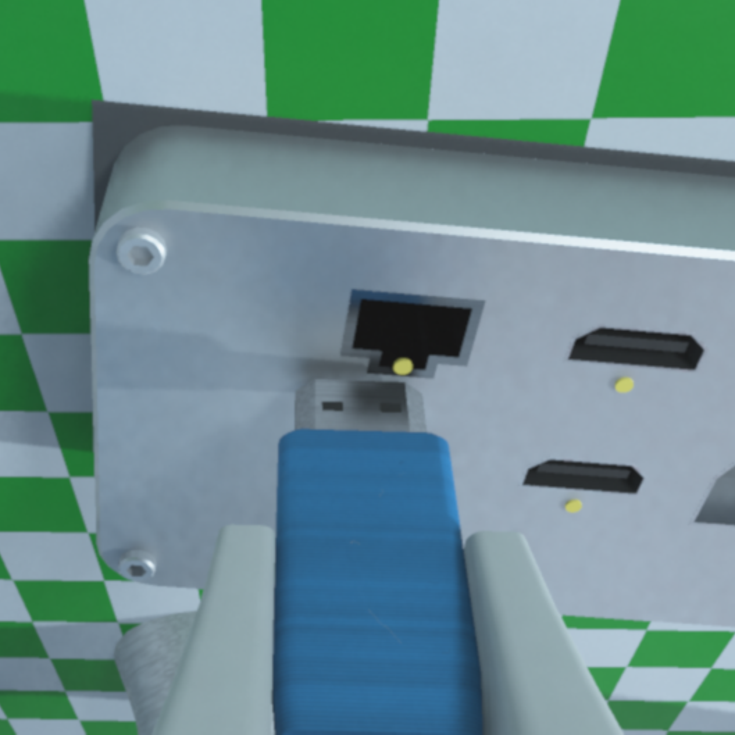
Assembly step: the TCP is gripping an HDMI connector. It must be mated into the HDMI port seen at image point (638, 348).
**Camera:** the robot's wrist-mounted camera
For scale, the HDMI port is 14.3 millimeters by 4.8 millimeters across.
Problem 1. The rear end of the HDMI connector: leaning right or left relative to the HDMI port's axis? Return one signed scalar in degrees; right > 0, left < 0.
-1
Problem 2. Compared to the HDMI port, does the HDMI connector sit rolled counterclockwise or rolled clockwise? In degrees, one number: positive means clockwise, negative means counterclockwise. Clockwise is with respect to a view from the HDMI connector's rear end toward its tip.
-4
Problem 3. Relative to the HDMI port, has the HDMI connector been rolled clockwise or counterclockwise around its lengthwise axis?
counterclockwise
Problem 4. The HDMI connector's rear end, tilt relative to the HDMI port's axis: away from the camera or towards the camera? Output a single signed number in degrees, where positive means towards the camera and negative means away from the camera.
-3
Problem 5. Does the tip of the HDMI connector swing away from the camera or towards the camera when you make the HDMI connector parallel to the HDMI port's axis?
away
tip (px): (358, 393)
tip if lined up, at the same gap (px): (643, 359)
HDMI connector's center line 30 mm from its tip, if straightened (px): (374, 624)
